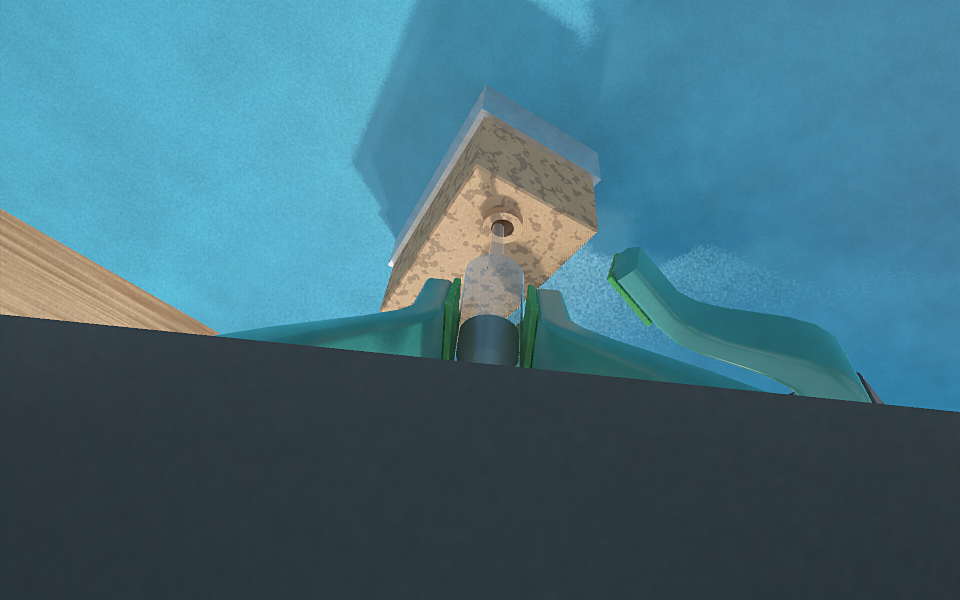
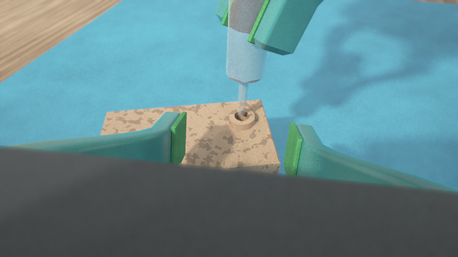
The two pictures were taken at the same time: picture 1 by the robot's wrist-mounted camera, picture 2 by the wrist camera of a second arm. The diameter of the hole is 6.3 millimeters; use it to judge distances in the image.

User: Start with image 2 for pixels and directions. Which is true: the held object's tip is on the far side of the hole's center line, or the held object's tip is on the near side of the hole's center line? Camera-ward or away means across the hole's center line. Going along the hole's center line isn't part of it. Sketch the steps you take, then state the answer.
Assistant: Image 2: tip at (241, 113), hole at (241, 115)
Image 1: tip at (498, 227), hole at (502, 228)
Let g be the gap along the axis, d the offset away from image 2's camera, and s the offset to the right in image 2
s ≈ -0.2 mm
In image 2 it looks 1.2 mm out along the axis: 0.75 g + 0.66 d = 1.2
In image 1 it looks 0.0 mm out along the axis: 0.65 g - 0.45 d - 0.62 s = 0.0
Solving: g = 0.6 mm, d = 1.1 mm
So: Far side

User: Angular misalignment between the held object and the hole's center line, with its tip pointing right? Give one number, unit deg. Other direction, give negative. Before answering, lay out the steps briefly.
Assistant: Tip at (241, 113)
30 mm back along its center line: (247, 47)
If it were straight, that would be at (242, 48)
The difference has a component of 4.9 px right
At about 2.81 px/mm, that's 4.9 / 2.81 = 1.7 mm
Its back end leans asin(1.7 / 30) = 3° that way, so its tip points left
So: -3

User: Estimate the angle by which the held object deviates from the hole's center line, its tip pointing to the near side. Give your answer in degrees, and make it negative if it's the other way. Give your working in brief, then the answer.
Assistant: If it were straight, the held object would be seen about 50° from end-on
It's seen about 51° from end-on
Its back end leans 51 - 50 = 1° to the far side, so its tip points to the near side
So: 1
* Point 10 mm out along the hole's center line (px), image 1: (500, 253)
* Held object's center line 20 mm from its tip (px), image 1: (494, 277)
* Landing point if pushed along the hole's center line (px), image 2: (241, 114)
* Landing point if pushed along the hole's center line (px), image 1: (498, 226)
